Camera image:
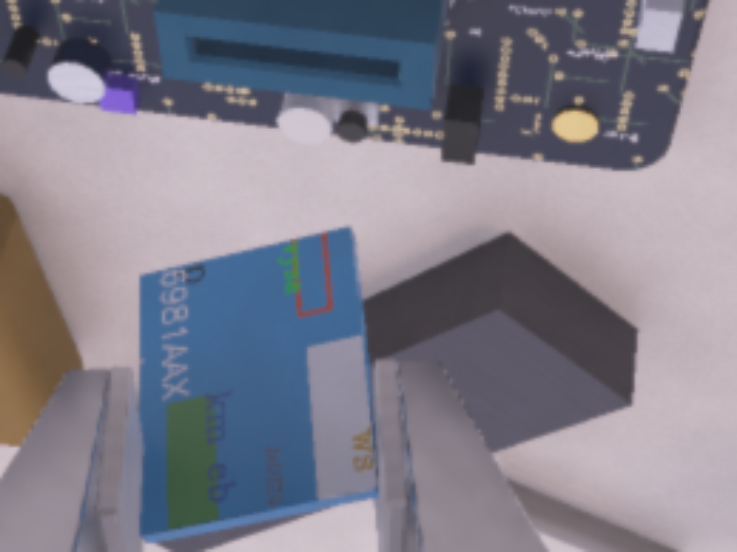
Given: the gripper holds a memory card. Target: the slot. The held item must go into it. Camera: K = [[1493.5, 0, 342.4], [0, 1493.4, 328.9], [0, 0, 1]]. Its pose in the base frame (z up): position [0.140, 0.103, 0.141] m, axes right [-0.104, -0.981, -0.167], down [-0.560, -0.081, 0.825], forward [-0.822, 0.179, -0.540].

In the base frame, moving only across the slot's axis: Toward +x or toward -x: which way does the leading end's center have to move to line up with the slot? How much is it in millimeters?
0.0 mm

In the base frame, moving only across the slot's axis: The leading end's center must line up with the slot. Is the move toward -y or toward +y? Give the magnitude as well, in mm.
+y, 0.1 mm

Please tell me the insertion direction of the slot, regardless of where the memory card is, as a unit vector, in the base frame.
[0.00, 0.00, -1.00]

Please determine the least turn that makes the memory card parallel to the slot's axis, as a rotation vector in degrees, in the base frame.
[-14, 0, 0]

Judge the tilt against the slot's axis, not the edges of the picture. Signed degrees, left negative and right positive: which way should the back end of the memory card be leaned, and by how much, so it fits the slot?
-13.3°

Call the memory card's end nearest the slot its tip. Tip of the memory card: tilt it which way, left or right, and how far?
13.3° to the right

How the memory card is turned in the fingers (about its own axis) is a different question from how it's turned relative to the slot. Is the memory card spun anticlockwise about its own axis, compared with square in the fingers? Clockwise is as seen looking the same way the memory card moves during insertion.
yes

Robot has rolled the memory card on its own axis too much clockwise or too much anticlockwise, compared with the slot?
anticlockwise

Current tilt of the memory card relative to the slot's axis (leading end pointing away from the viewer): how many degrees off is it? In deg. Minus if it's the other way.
+4.6

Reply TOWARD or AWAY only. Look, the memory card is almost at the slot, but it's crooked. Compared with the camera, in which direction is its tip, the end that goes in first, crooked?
AWAY

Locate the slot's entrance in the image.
(294, 61)

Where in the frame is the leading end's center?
(246, 254)

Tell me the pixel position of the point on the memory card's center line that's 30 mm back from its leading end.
(258, 499)

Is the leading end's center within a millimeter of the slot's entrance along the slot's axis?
no

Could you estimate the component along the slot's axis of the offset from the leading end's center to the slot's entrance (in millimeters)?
28.8 mm

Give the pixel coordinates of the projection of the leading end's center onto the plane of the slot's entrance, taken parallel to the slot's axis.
(295, 61)

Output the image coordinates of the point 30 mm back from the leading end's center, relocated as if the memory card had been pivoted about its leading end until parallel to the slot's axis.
(184, 500)

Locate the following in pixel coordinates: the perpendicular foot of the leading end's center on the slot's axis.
(245, 255)
